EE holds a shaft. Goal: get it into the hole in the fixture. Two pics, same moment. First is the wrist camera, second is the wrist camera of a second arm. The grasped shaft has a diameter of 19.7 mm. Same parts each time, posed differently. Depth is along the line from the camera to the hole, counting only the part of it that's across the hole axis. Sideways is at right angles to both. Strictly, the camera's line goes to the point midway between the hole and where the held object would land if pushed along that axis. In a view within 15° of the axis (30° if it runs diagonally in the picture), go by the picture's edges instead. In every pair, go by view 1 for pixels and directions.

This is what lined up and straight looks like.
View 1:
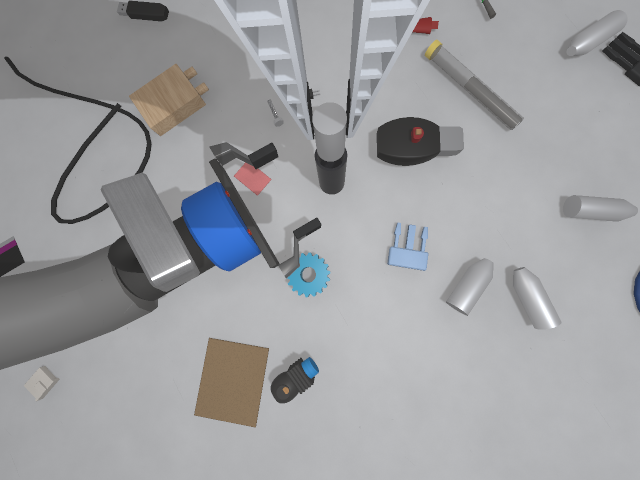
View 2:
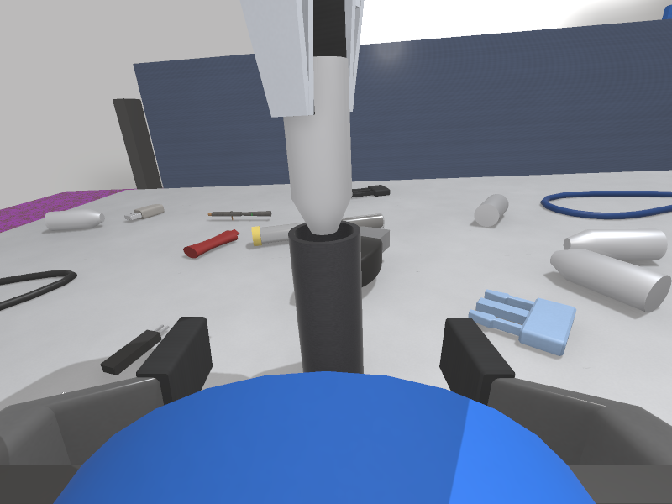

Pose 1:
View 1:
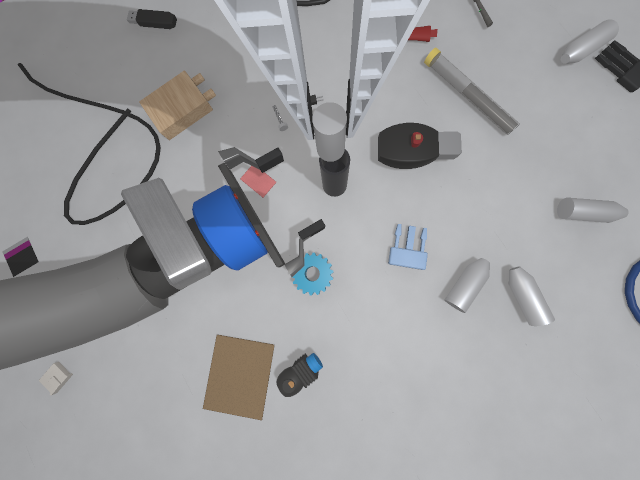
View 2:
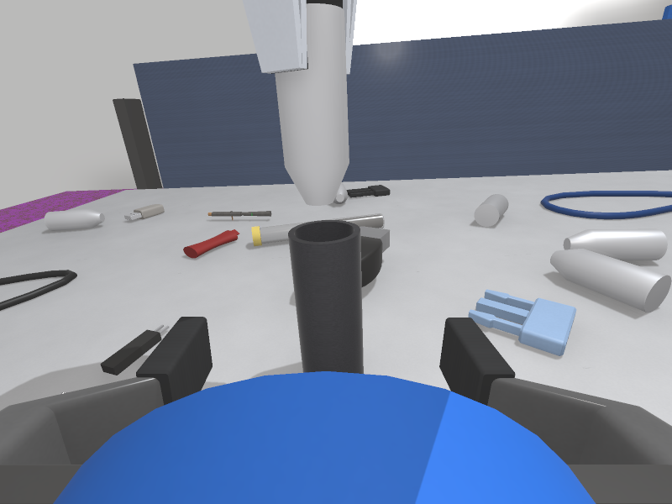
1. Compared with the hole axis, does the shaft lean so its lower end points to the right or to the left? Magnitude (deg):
0°
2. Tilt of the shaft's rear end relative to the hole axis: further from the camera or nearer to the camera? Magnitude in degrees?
0°
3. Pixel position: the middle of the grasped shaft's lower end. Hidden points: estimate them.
[330, 155]
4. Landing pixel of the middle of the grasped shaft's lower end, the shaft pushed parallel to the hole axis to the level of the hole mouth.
[331, 161]
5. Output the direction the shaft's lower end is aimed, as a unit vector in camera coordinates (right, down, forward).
[0.05, 0.12, 0.99]
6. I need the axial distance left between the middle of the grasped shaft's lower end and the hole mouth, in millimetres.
10.7

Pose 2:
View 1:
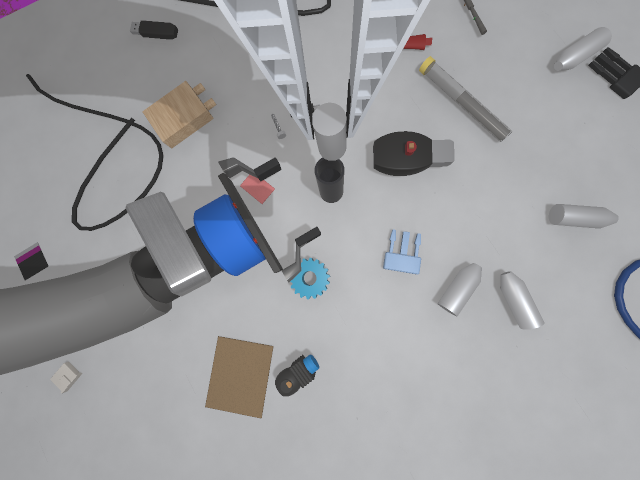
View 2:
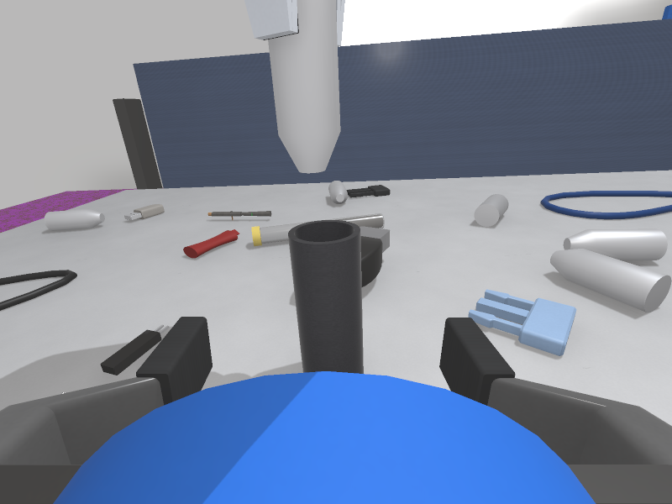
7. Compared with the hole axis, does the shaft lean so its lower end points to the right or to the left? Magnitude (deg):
2° right
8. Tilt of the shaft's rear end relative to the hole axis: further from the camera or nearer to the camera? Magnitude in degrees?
1° nearer
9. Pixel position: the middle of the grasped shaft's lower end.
[333, 153]
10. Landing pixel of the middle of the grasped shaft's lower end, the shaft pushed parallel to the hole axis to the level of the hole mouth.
[333, 163]
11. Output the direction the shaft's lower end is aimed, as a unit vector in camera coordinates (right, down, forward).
[0.09, 0.09, 0.99]
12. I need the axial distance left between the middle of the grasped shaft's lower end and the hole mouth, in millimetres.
19.4

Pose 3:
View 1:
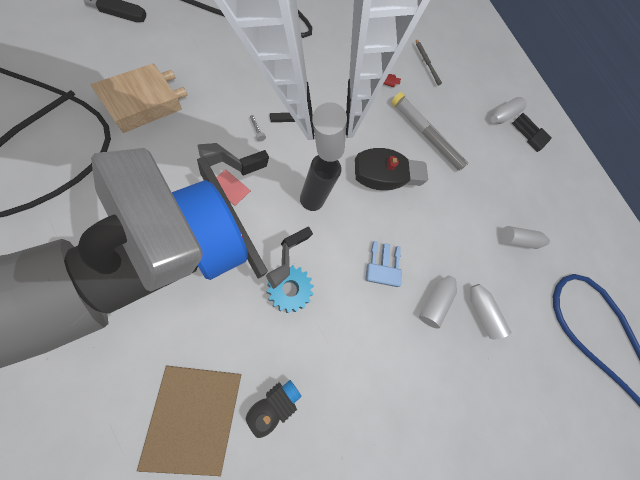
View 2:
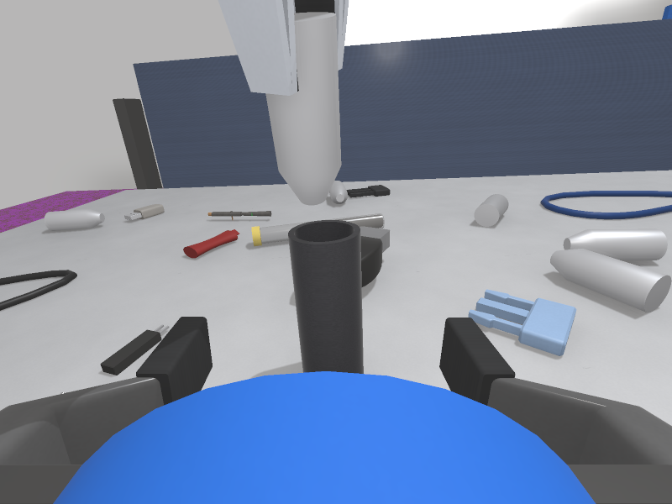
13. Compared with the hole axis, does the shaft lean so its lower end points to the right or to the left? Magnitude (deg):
10° right
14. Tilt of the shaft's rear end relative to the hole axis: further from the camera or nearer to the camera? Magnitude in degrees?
14° nearer
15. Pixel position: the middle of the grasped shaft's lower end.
[330, 155]
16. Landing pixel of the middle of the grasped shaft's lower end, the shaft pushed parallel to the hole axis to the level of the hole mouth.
[327, 162]
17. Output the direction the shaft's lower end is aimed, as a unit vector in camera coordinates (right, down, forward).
[0.05, 0.12, 0.99]
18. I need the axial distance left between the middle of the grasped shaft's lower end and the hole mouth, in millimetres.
10.7

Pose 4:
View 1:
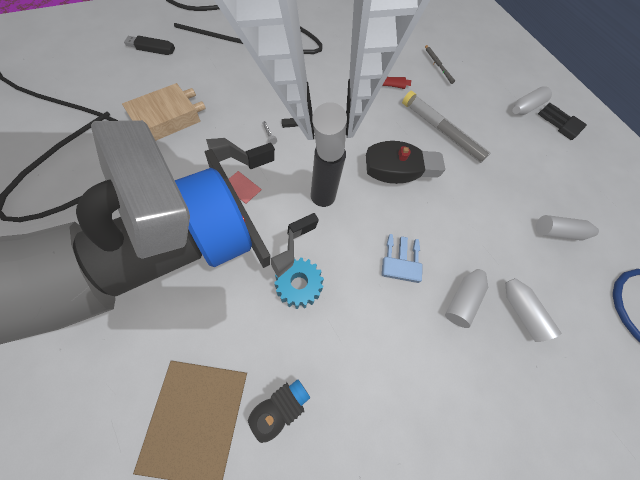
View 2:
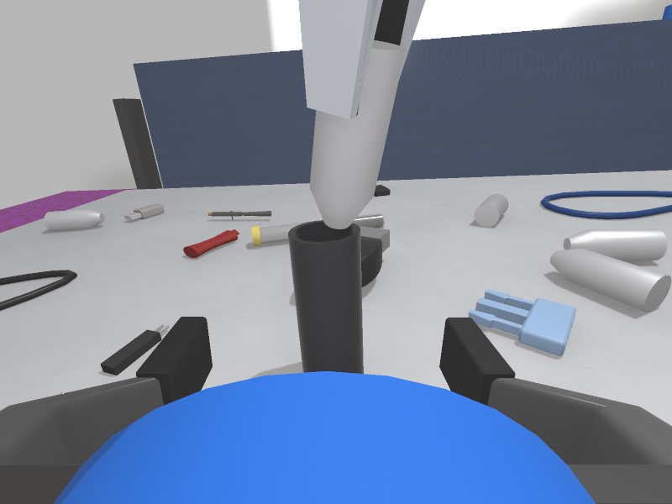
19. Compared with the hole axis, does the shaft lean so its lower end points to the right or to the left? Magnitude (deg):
5° right
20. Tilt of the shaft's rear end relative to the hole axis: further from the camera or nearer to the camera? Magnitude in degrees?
17° nearer
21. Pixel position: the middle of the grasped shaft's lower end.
[330, 155]
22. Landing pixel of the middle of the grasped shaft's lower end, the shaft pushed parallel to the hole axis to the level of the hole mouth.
[330, 158]
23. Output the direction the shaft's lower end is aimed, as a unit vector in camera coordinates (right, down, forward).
[0.05, 0.12, 0.99]
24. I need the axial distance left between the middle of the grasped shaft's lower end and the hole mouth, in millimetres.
4.0

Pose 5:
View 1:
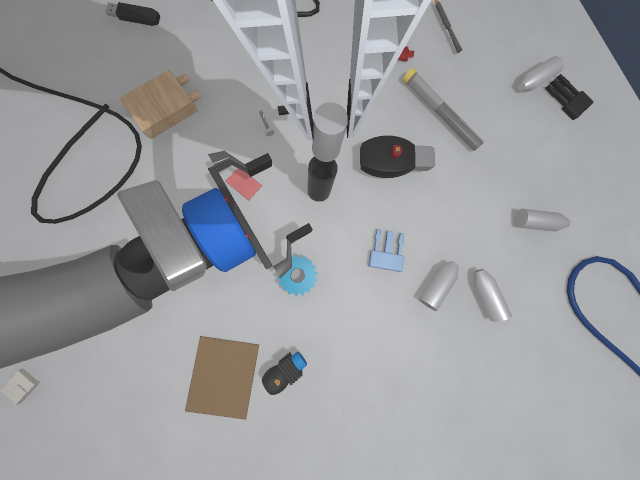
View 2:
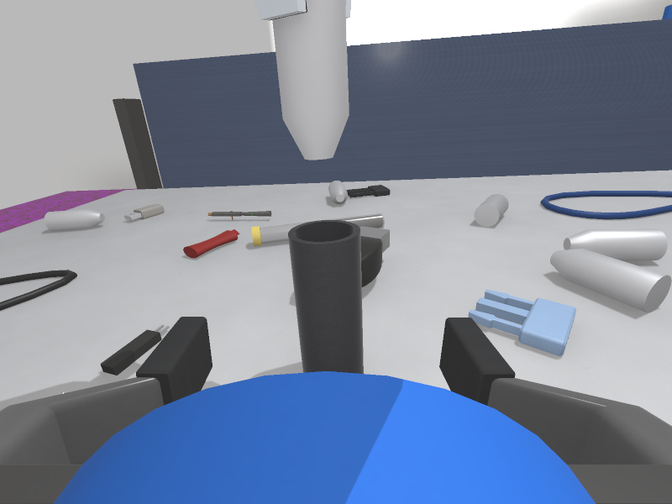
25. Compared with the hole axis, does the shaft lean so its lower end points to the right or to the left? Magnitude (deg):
0°
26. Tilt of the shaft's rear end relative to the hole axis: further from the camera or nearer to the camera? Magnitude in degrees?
0°
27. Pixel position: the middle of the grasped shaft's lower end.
[324, 155]
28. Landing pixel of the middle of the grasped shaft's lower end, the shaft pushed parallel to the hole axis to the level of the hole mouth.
[322, 167]
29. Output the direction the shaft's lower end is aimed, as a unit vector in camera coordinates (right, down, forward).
[-0.06, 0.13, 0.99]
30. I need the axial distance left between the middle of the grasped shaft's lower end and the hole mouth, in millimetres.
24.1
